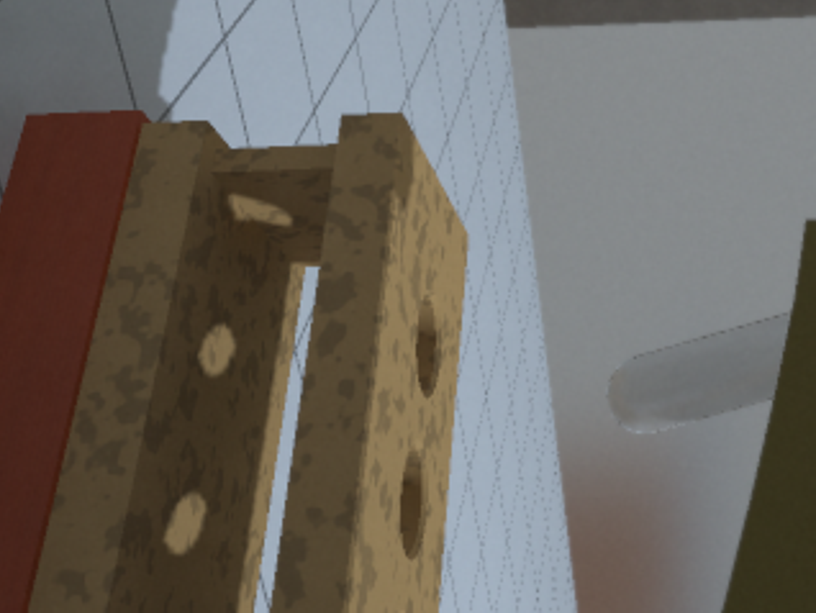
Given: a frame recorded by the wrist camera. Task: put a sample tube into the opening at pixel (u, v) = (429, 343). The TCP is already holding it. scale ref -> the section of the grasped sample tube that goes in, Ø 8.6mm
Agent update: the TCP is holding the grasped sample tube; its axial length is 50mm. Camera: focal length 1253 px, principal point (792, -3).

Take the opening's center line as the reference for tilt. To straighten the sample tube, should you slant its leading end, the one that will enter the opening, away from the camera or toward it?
toward
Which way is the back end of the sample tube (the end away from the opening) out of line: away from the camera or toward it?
Toward it
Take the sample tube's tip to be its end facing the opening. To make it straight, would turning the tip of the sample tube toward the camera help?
Yes
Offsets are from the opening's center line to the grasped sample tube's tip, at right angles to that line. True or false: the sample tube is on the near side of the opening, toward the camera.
True
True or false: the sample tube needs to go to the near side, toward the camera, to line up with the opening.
False
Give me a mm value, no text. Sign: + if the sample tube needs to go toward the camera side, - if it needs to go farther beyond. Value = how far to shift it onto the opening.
-9.8
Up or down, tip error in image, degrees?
Down 12°
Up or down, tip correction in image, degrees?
Up 12°
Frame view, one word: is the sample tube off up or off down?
down
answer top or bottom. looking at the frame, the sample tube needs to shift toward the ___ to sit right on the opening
top
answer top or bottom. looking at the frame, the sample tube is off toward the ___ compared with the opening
bottom
